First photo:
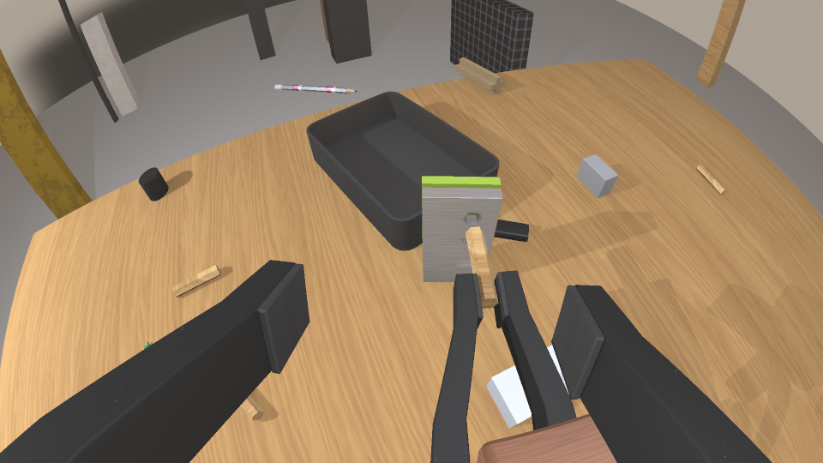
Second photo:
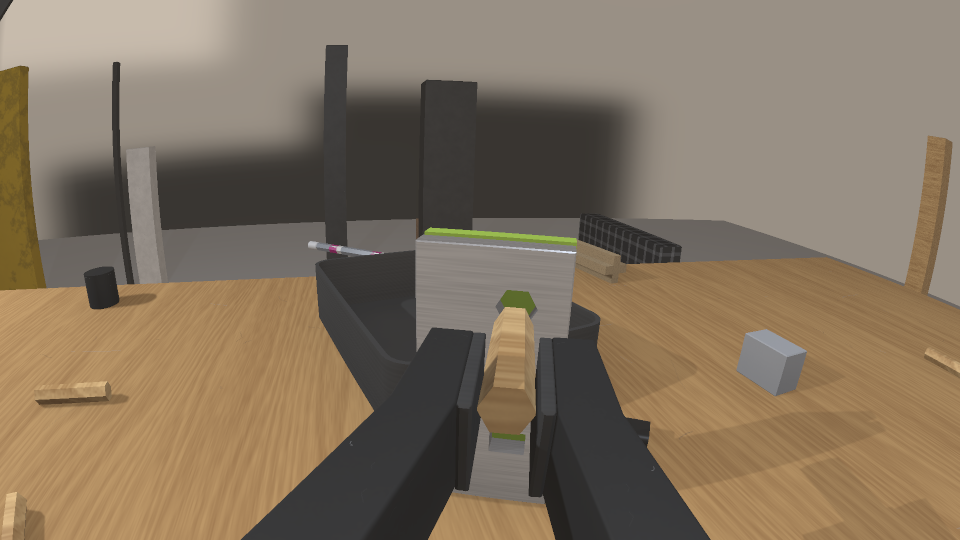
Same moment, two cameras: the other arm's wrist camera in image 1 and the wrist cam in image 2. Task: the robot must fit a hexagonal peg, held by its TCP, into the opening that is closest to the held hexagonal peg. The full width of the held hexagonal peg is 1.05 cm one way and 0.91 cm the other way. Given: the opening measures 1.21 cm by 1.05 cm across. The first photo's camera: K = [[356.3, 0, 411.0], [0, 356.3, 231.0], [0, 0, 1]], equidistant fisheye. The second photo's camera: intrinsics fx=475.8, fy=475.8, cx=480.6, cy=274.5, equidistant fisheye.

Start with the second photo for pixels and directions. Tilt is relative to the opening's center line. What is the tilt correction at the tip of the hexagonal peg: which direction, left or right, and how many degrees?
Right, 3°

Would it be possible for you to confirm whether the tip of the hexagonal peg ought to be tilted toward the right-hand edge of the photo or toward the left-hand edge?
It ought to be tilted toward the right-hand edge.

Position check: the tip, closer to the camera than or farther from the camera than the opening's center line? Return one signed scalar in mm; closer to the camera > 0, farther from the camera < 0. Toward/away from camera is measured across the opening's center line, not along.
-0.8

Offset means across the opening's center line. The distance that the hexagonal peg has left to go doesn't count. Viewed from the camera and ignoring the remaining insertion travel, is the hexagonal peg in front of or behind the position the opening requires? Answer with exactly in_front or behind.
behind

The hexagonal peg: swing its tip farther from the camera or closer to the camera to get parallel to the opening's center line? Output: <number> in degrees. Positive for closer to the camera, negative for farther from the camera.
5

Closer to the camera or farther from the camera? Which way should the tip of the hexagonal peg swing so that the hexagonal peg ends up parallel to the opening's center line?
Closer

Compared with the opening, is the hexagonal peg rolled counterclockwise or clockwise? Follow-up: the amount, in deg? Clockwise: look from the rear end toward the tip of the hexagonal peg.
1° clockwise
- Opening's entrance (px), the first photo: [472, 218]
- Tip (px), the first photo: [474, 232]
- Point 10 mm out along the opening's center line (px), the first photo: [474, 232]
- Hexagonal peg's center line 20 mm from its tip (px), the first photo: [479, 259]
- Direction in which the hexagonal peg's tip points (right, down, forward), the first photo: [-0.04, -0.73, 0.68]
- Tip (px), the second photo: [513, 324]
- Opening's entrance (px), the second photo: [516, 308]
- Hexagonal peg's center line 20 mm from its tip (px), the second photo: [511, 352]
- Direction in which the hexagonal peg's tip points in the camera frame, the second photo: [0.09, -0.22, 0.97]
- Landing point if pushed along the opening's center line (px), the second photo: [517, 311]
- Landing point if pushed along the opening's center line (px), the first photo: [473, 219]
